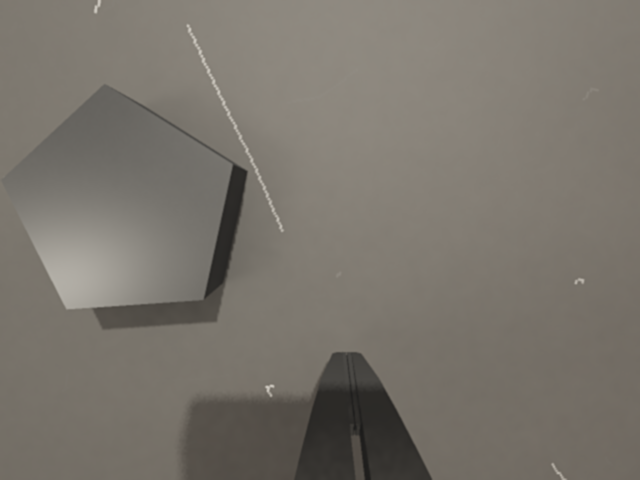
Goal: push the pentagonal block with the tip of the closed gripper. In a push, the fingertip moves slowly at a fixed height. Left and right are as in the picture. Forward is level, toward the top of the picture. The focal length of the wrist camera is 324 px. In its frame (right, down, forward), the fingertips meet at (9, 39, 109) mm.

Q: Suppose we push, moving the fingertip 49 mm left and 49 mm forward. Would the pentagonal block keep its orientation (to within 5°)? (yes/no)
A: no

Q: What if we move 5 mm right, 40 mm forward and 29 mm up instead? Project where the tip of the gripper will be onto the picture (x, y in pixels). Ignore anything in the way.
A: (378, 252)
